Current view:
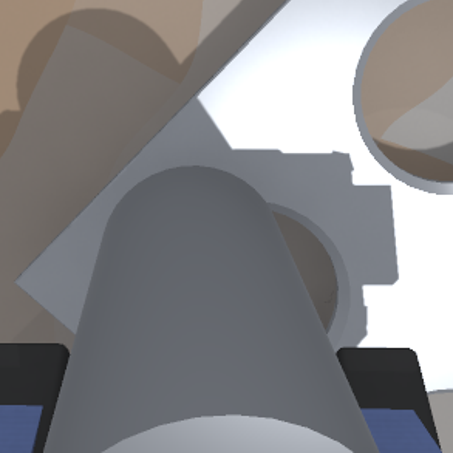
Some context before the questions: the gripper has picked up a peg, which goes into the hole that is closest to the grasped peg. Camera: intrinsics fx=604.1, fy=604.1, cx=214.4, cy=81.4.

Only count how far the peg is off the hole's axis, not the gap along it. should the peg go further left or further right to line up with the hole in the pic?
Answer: further right

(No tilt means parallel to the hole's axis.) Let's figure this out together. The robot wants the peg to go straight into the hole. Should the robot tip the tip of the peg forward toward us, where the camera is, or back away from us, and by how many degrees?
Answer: Back away from us, 2 degrees.

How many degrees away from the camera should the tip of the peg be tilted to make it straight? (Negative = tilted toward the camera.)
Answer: 2°

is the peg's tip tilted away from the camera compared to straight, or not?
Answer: no

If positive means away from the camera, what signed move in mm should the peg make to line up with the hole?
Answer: +13 mm

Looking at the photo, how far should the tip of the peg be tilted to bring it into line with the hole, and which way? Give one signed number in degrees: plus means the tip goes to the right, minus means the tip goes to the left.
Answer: 3°
